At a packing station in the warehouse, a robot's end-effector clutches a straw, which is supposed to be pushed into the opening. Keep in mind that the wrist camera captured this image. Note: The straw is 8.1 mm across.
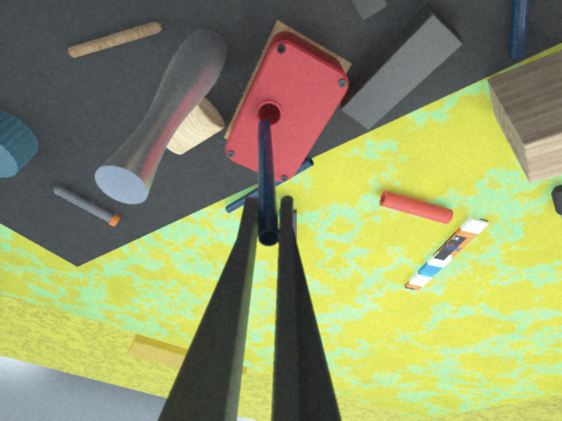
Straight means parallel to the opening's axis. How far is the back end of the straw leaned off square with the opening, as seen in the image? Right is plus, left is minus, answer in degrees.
4.4°
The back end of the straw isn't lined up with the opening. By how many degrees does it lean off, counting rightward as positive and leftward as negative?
+4.4°
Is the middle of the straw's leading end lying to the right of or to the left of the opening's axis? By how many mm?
Left, 2.1 mm
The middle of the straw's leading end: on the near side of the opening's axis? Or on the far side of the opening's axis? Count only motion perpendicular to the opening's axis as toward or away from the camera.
Far side
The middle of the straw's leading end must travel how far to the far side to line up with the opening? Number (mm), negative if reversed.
-5.5
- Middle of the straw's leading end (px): (264, 125)
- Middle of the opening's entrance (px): (269, 114)
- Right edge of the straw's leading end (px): (270, 126)
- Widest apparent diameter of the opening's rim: 23 px
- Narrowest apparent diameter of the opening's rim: 22 px
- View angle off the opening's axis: 20.8°
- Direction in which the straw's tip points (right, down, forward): [-0.06, -0.59, 0.80]
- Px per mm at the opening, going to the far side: 1.6
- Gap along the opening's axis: 5.6 mm
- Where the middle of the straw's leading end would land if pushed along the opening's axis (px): (264, 122)
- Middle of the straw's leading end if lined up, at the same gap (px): (268, 117)
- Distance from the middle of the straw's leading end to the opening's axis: 5.9 mm
